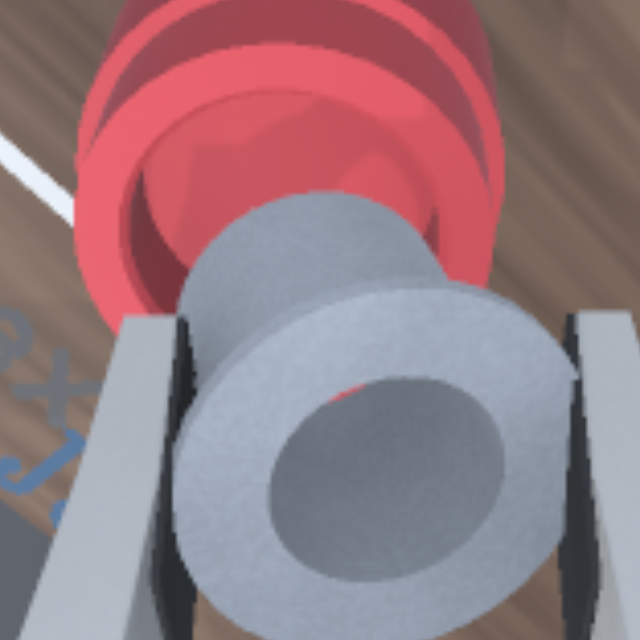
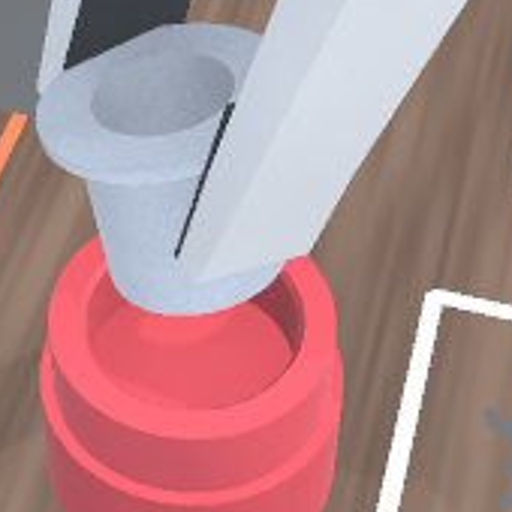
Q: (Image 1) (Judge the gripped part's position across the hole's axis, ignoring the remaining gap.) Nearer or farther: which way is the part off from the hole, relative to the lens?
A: Farther
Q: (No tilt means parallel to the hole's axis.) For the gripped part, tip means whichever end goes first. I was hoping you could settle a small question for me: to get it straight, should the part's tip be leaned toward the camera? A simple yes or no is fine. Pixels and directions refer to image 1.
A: Yes
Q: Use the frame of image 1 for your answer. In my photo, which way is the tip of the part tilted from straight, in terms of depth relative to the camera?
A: Away from the camera
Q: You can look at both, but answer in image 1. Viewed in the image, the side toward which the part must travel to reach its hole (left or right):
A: Left
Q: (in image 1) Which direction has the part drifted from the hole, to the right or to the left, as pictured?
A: It has drifted to the right.
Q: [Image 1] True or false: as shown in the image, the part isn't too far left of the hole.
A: True
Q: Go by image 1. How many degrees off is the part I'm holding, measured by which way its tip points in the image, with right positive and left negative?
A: -15°
